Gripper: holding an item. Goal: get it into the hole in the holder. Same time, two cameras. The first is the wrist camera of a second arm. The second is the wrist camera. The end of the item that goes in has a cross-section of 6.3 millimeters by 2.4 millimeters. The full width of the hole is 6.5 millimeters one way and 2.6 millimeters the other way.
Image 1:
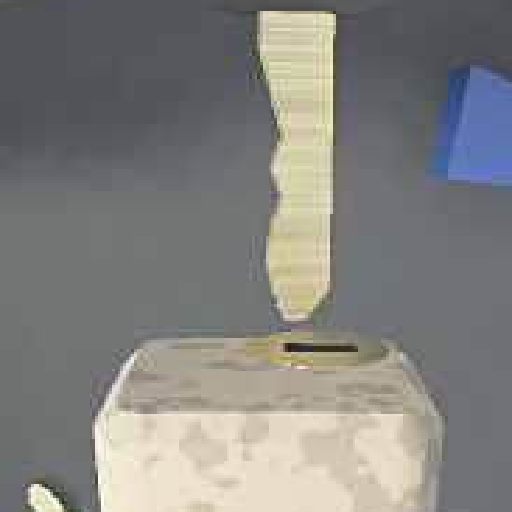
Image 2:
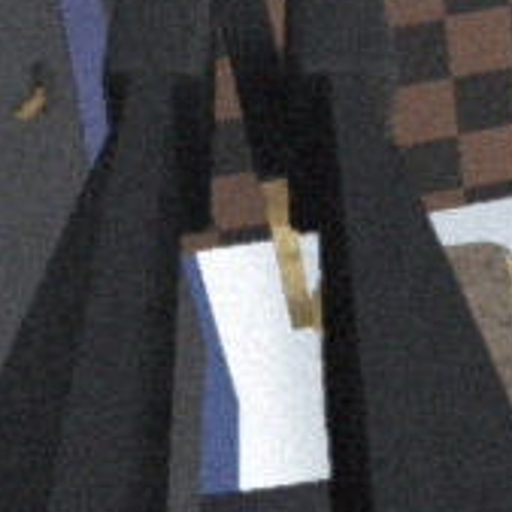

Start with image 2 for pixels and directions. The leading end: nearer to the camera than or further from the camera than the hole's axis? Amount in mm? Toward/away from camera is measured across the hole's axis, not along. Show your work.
Image 2: leading end at (301,321), hole at (362,305)
Image 1: leading end at (293,317), hole at (320,347)
Let g be the gap along the axis, d the offset away from image 2's camera, and s the offset to the right in image 2
s ≈ -7.0 mm
In image 2 it looks -1.0 mm out along the axis: 0.6 g + 0.8 d + 0.04 s = -1.0
In image 1 it looks 2.9 mm out along the axis: 0.96 g + 0.04 d - 0.27 s = 2.9
Solving: g = 1.1 mm, d = -1.7 mm
Answer: 1.7 mm nearer
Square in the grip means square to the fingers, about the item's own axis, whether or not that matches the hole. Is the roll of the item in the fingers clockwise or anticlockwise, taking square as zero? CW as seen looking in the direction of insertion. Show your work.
Across its leading end, its midline runs from (290,324) to (312,319)
Square in the fingers, that would run from (290,322) to (312,320)
So it's rolled about 9° anticlockwise
Answer: anticlockwise
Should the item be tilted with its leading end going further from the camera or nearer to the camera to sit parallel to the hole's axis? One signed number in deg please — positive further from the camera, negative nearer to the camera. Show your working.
Leading end at (301,321)
30 mm back along its center line: (263,122)
If it were straight, that would be at (261,123)
The difference has a component of 0.1 px nearer to the camera
At about 7.51 px/mm, that's 0.1 / 7.51 = 0.0 mm
Its back end leans asin(0.0 / 30) = 0° that way
Answer: 0
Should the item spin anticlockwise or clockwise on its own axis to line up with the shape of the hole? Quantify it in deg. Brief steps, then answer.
Across its leading end, its midline runs from (290,324) to (312,319)
Matched to the hole, that would run from (290,322) to (312,320)
So it's rolled about 9° anticlockwise
Answer: 9° clockwise
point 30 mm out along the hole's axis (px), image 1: (325,8)
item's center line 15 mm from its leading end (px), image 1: (294,161)
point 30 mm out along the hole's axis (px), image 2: (337,106)
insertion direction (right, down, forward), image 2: [0.16, 0.79, 0.60]
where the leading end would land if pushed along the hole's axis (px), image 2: (302,327)
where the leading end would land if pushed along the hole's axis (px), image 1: (293,328)
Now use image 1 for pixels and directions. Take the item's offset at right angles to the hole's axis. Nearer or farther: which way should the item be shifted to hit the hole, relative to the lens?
Nearer
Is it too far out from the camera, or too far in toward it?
Too far out from the camera, 6.7 mm.
